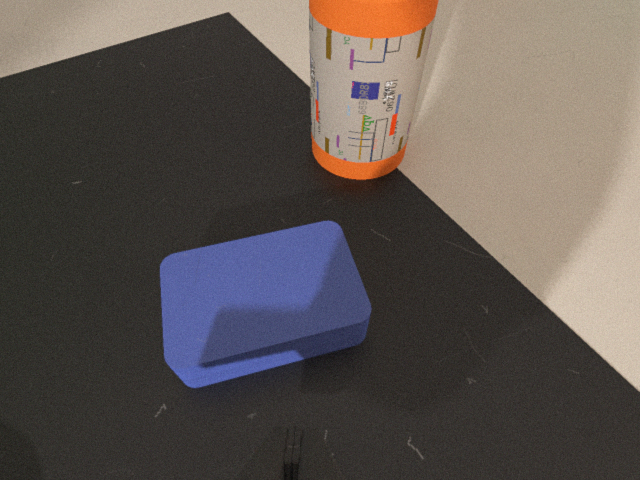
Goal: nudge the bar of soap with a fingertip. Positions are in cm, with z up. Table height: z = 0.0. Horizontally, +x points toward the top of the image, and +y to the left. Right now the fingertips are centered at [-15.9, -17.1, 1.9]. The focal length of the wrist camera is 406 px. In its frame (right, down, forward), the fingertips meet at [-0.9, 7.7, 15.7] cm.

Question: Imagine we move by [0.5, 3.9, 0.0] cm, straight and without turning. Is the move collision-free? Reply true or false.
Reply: true

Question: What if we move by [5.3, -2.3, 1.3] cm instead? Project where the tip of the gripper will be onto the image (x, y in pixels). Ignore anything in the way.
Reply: [349, 299]

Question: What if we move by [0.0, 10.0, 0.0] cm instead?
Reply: [38, 438]

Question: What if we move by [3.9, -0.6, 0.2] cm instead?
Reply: [313, 339]
